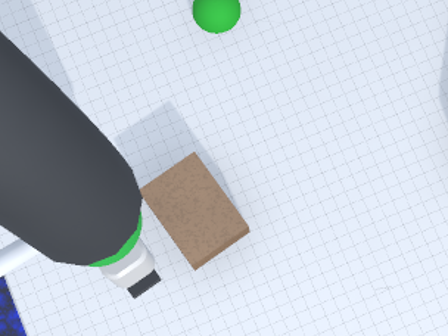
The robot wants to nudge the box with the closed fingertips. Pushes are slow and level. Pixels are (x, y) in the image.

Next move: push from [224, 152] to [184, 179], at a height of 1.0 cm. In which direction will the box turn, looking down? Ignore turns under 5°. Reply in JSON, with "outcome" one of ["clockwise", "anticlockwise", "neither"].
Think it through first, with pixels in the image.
In the image, it goes mostly left.
The center of mass is at [194, 211].
The push's line passes above the center of mass.
Pushing left, above the center of mass, turns it counterclockwise.
Answer: {"outcome": "anticlockwise"}
